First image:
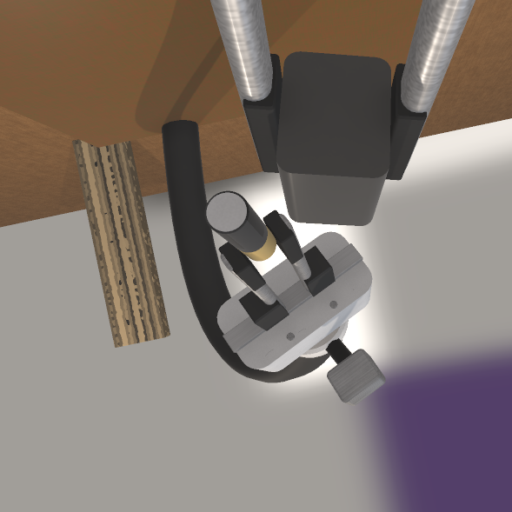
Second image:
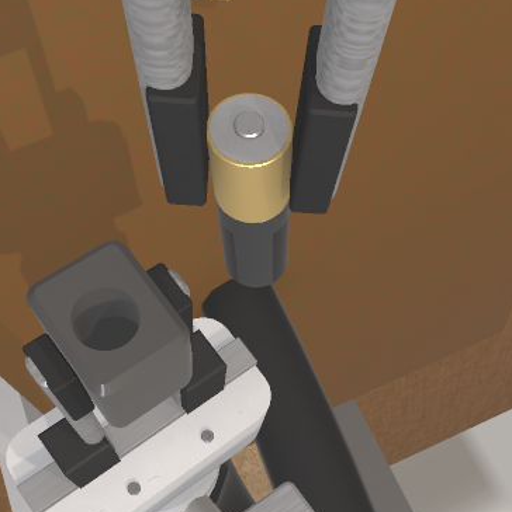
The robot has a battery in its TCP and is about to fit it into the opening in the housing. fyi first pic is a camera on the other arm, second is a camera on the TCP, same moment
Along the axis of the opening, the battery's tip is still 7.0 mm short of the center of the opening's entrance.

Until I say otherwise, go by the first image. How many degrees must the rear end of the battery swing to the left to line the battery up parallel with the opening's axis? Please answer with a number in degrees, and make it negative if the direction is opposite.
5
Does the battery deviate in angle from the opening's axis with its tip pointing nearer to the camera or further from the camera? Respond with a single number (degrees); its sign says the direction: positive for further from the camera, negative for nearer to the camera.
-2
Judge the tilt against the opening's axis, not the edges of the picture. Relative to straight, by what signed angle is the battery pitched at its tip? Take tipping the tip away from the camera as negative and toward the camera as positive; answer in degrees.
+2°
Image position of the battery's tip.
[226, 211]
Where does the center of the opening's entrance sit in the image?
[336, 181]
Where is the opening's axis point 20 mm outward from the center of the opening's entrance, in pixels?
[334, 204]
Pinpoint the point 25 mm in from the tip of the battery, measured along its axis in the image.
[245, 230]
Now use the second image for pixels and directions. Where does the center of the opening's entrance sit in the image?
[105, 318]
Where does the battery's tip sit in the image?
[256, 259]
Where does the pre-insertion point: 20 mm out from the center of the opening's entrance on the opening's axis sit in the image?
[93, 284]
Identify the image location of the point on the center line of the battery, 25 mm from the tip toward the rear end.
[253, 204]
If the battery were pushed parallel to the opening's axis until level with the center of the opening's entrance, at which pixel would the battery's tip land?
[253, 271]
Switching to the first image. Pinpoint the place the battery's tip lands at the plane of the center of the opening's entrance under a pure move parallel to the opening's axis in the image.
[221, 203]
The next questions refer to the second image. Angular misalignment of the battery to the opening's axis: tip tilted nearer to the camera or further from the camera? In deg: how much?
Nearer, 1°
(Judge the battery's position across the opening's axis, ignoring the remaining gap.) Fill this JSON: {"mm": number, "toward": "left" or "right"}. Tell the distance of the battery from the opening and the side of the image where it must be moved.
{"mm": 34.2, "toward": "left"}
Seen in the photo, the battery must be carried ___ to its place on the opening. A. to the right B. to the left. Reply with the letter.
B
